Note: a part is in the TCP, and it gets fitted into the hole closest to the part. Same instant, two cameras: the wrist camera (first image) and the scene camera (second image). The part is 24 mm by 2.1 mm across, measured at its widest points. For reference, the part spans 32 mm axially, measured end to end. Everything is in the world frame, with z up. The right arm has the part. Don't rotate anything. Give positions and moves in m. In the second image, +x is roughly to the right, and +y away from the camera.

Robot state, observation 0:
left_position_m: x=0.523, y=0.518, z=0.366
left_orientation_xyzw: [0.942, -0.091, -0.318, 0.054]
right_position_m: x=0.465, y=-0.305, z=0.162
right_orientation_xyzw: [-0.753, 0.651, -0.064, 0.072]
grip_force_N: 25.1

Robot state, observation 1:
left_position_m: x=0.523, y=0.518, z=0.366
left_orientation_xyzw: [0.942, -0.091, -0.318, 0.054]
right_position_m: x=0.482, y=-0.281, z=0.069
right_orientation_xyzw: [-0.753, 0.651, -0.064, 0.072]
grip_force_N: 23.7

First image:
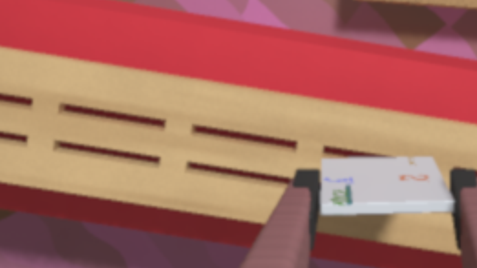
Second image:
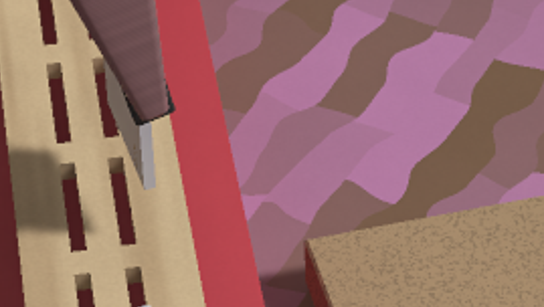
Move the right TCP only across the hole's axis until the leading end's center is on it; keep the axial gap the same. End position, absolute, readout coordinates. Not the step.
x=0.479, y=-0.281, z=0.069
